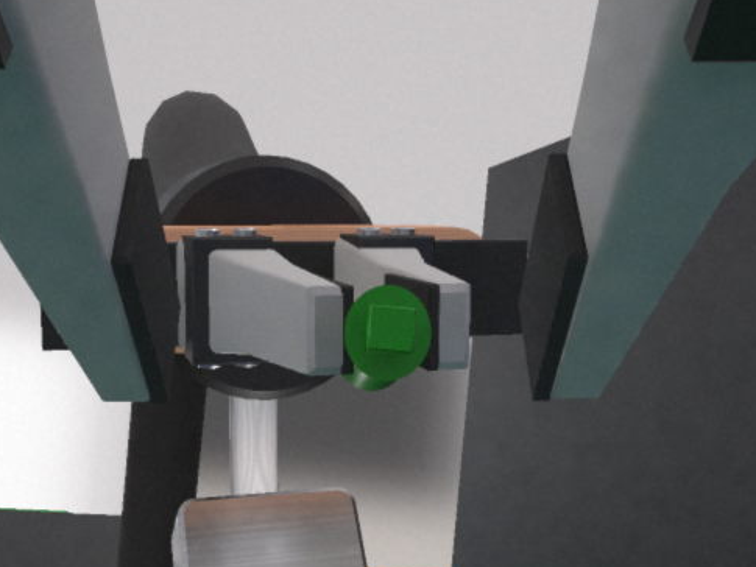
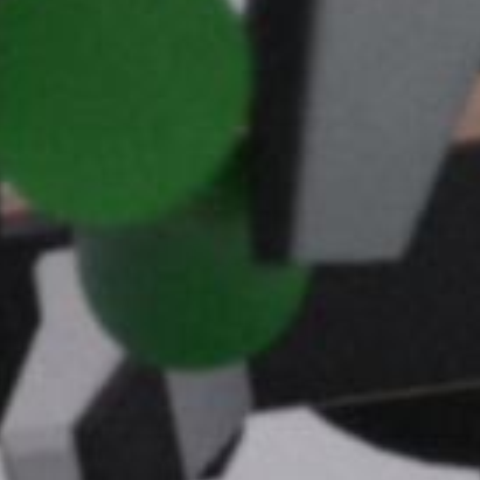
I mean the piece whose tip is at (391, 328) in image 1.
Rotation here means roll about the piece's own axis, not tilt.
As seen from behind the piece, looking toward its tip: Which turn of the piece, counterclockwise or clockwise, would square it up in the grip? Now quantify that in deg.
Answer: 9° clockwise
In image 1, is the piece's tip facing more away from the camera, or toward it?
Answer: toward
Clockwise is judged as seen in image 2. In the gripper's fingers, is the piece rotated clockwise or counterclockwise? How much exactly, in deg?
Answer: 9° counterclockwise
